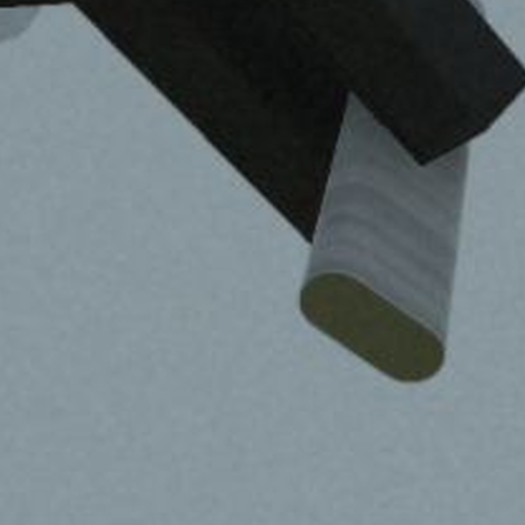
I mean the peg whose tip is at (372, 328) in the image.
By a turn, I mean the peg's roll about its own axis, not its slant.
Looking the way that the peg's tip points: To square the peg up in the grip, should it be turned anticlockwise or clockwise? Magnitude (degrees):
4° clockwise
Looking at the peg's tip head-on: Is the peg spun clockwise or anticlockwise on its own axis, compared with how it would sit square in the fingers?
Clockwise
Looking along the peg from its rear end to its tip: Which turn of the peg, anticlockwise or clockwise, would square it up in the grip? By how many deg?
4° clockwise
